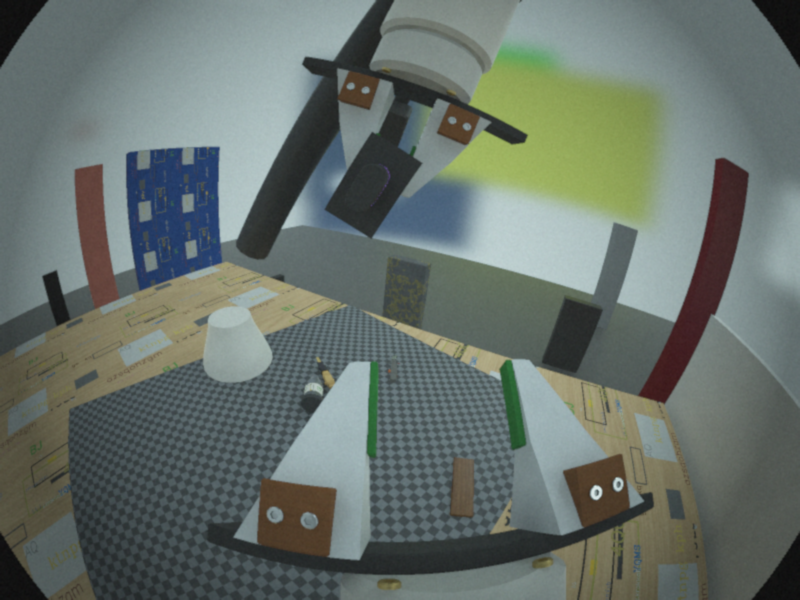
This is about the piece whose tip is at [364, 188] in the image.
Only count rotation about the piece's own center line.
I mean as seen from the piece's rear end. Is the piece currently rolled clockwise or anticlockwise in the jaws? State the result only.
Anticlockwise

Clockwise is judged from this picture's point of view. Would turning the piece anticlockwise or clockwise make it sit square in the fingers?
Anticlockwise
